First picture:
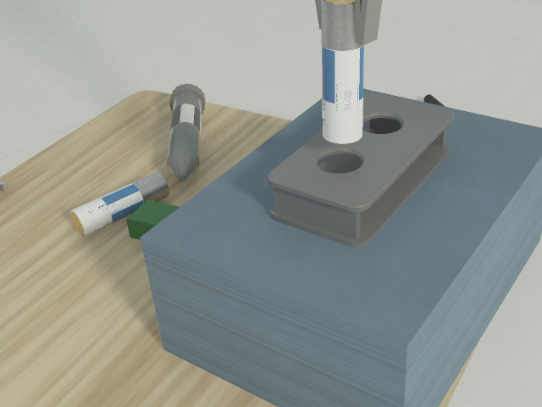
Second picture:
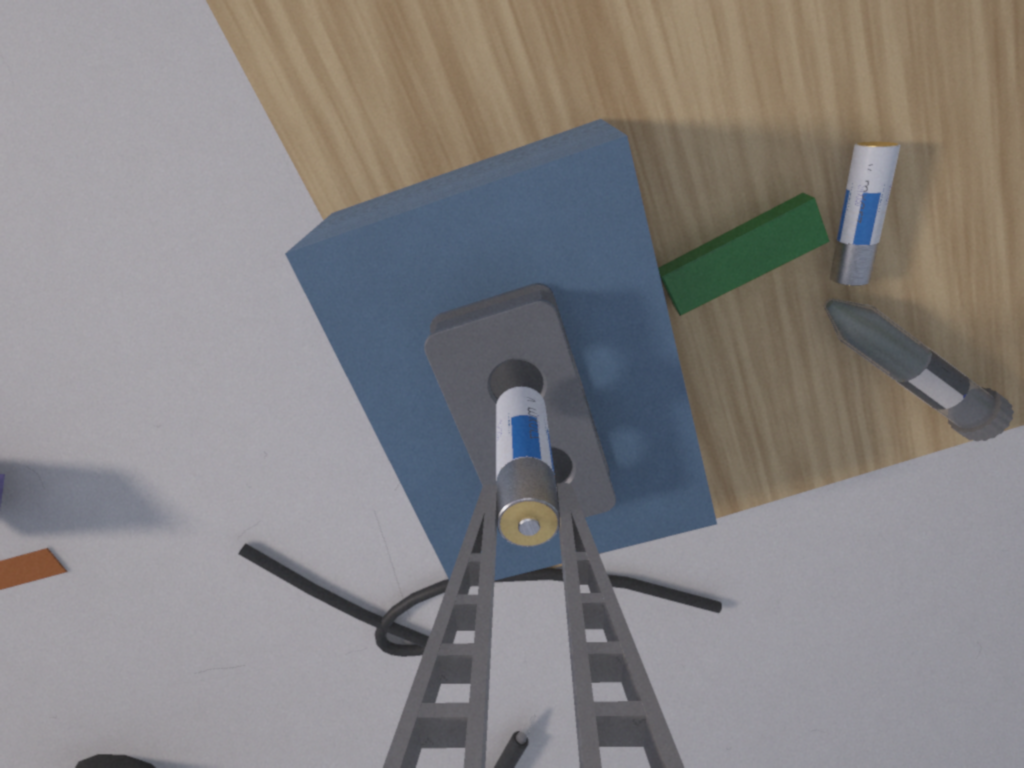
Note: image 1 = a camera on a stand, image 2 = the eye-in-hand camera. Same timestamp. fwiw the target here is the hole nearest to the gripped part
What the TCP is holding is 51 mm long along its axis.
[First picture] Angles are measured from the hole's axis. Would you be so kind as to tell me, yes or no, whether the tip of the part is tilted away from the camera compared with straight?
No

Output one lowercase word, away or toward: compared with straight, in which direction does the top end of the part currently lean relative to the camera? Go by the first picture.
away

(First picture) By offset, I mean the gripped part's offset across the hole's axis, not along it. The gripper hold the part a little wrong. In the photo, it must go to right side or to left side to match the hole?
Left side

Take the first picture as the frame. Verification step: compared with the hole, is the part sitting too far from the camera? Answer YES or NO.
YES

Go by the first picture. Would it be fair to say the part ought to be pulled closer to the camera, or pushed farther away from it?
pulled
